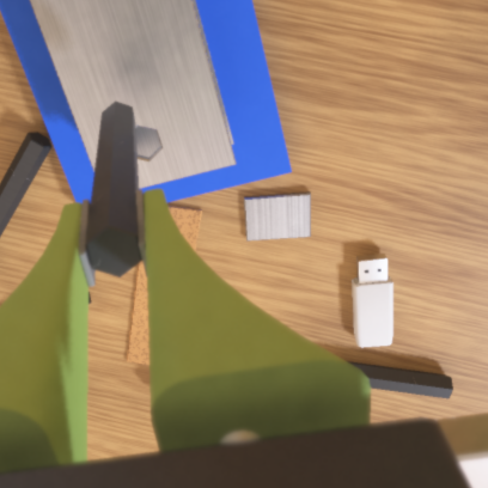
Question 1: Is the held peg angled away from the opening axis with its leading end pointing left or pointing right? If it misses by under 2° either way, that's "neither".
left

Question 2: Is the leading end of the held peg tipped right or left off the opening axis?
left

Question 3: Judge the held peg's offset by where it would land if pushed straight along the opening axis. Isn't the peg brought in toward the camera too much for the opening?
Yes

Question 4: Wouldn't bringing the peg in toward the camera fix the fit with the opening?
No

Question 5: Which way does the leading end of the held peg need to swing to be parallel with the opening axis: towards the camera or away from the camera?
towards

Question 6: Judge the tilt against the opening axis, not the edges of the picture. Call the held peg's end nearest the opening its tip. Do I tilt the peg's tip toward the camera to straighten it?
Yes.

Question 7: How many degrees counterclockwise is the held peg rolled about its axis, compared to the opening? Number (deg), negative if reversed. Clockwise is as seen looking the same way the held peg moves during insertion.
-7
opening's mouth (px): (143, 143)
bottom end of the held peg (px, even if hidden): (118, 117)
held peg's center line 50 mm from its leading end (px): (116, 173)
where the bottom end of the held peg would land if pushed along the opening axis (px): (125, 99)
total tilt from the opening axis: 7°
